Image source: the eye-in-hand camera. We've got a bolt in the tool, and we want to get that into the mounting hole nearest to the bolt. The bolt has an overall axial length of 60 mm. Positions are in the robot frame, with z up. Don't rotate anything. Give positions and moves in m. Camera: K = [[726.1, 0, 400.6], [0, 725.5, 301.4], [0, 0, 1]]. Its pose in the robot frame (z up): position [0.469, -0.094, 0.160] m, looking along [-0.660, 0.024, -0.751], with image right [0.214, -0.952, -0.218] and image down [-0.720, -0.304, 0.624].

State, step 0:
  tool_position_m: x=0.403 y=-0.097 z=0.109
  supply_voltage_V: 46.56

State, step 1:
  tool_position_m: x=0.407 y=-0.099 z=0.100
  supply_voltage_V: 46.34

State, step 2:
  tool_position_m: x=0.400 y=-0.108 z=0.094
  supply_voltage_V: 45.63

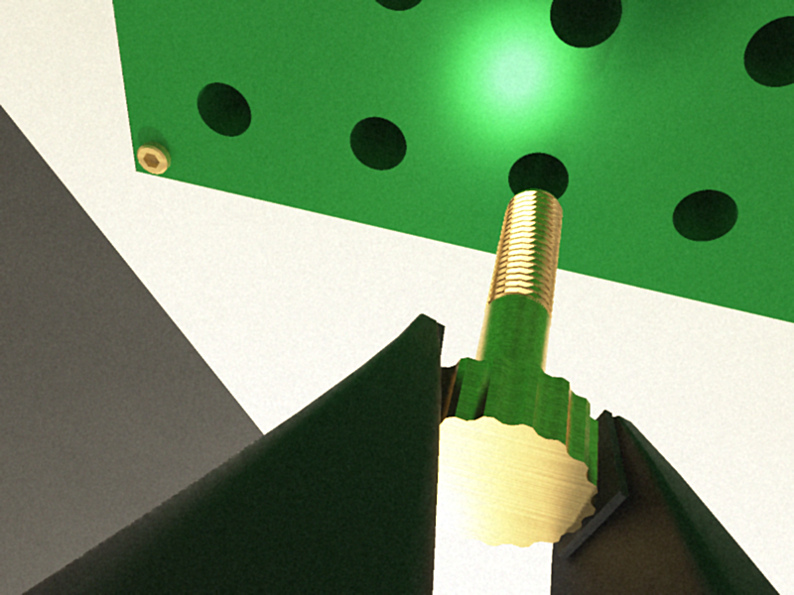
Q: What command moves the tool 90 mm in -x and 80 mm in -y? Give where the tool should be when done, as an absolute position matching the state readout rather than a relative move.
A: x=0.310 y=-0.188 z=0.094
